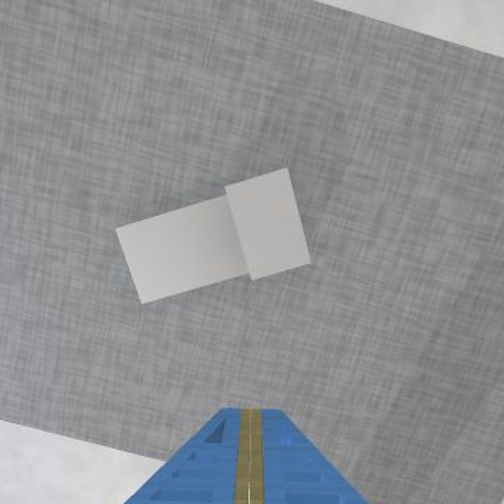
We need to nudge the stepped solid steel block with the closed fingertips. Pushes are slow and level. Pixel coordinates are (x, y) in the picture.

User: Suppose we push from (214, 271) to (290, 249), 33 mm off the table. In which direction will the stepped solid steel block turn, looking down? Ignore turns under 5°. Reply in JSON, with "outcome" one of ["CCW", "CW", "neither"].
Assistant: {"outcome": "CCW"}
